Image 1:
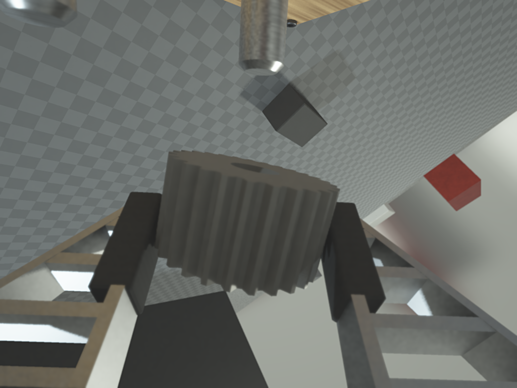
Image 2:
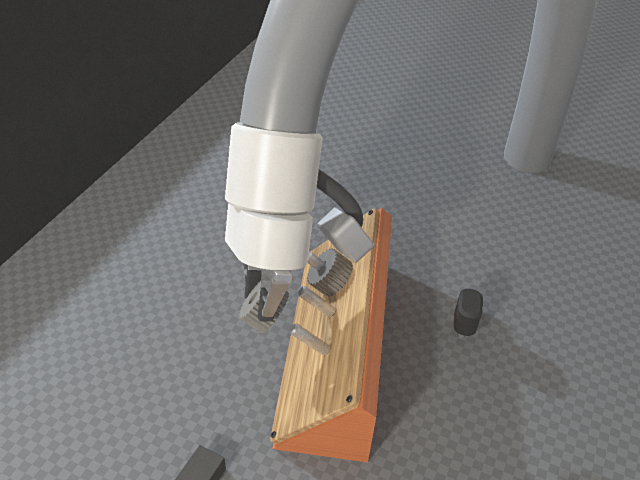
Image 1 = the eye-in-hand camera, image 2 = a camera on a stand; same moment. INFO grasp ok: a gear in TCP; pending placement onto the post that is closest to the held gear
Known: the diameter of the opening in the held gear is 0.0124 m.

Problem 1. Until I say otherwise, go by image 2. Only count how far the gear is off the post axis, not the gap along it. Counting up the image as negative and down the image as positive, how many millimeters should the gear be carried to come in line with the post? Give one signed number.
+2.3 mm
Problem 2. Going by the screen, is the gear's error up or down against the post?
The error is up on the screen.
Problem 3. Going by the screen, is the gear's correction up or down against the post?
The correction is down on the screen.
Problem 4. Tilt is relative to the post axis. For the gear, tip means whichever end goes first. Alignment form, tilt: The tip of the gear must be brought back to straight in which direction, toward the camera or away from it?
The tip must be brought back 9° away from the camera.
